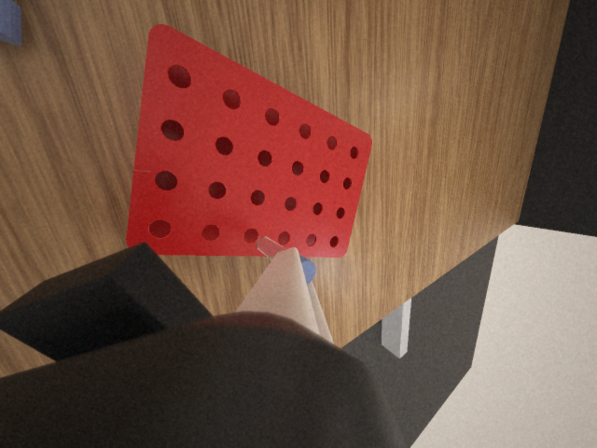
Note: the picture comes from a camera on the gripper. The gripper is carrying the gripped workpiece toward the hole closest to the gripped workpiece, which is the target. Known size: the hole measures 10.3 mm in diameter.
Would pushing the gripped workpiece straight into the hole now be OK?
Yes. It's lined up and straight, so slide it straight in.
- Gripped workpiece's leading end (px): (258, 240)
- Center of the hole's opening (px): (251, 235)
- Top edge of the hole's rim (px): (251, 228)
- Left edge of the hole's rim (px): (244, 237)
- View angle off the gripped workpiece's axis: 28°
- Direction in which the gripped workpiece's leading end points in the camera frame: [-0.54, -0.21, 0.82]
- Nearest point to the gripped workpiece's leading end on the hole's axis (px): (258, 240)
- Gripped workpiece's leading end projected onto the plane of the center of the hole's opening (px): (251, 235)
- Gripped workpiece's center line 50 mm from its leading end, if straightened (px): (300, 269)
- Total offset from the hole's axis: 0.3 mm
